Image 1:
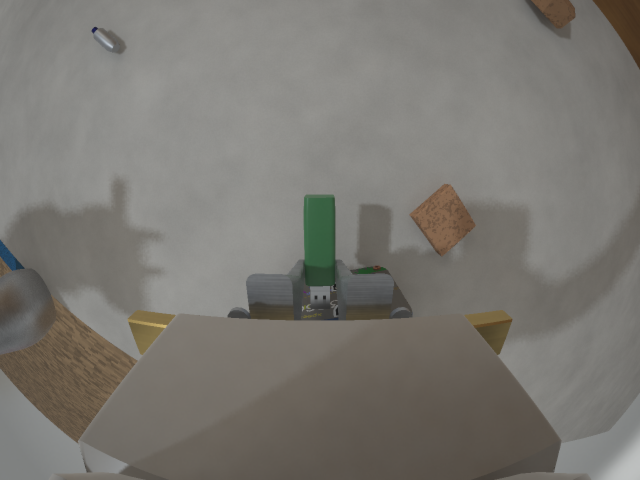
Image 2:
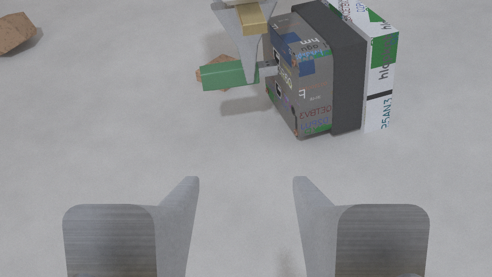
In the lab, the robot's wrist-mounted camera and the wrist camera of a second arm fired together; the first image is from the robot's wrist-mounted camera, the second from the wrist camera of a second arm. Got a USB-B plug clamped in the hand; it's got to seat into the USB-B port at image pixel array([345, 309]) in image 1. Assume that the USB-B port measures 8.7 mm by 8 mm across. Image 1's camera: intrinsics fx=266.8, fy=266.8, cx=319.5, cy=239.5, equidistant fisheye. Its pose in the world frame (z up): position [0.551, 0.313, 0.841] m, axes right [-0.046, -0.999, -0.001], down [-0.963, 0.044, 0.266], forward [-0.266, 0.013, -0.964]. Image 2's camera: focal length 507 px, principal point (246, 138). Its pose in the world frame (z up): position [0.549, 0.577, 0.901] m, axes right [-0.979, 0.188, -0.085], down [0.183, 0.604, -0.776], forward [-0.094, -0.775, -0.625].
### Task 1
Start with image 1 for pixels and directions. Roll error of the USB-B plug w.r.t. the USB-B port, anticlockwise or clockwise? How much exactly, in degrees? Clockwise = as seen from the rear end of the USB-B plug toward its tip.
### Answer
0°

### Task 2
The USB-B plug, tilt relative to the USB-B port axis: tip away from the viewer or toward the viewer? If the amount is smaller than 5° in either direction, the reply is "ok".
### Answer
ok

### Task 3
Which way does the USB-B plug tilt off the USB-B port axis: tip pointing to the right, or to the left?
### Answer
Left

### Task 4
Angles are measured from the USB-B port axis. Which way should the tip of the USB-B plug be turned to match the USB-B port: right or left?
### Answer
Right

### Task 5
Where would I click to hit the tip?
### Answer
(320, 305)

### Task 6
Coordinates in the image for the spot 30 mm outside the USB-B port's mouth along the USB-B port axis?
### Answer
(334, 243)

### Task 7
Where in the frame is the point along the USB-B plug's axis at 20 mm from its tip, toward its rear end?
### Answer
(319, 261)

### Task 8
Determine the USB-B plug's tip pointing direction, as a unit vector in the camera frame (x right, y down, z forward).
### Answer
[0.01, 0.96, 0.27]

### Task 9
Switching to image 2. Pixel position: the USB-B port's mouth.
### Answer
(276, 57)

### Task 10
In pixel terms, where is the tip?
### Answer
(276, 67)

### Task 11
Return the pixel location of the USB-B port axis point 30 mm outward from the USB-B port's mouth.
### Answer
(230, 68)

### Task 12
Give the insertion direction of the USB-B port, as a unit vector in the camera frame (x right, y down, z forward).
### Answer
[0.94, -0.26, 0.20]

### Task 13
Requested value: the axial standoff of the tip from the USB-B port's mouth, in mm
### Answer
3.8

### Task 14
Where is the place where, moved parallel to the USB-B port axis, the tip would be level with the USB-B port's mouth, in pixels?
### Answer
(282, 65)

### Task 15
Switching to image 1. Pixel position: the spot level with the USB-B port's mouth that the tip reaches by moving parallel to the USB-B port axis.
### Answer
(321, 312)

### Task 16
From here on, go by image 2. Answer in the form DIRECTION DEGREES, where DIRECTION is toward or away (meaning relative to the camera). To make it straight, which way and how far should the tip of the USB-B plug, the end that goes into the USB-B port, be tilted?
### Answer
away 8

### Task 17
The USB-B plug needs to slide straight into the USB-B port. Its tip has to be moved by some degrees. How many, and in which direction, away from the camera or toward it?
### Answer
8 degrees, away from the camera.
